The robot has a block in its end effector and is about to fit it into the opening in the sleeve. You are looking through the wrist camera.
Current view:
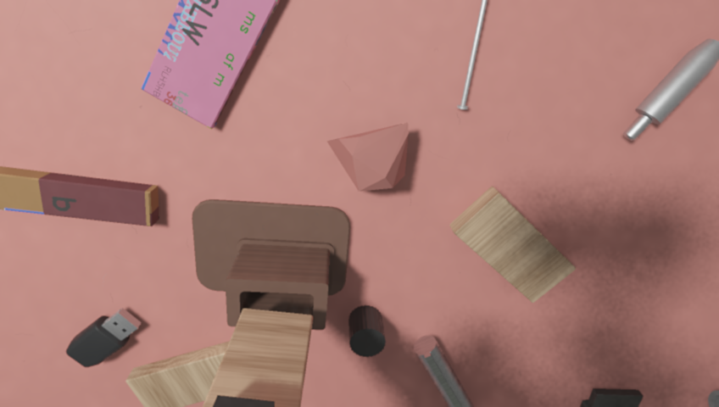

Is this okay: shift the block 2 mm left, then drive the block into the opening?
No. Swing the block's rear end 2 degrees right, pivoting on its tip. Turn it 3 degrees counterclockwise, as seen from its rear end. Then make that move, and guide it straight in.

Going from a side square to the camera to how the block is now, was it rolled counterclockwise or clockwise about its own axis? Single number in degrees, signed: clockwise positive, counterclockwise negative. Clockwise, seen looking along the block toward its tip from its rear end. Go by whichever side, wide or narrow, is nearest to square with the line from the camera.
-9

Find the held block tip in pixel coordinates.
[277, 321]

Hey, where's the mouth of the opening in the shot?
[276, 305]

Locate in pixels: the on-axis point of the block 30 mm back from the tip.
[261, 381]

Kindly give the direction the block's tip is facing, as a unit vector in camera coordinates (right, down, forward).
[-0.02, -0.36, 0.93]

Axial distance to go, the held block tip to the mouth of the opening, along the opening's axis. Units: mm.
10 mm

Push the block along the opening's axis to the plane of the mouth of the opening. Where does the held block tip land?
[281, 305]

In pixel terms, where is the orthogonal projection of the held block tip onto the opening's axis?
[273, 322]

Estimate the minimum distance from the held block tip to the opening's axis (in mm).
2 mm
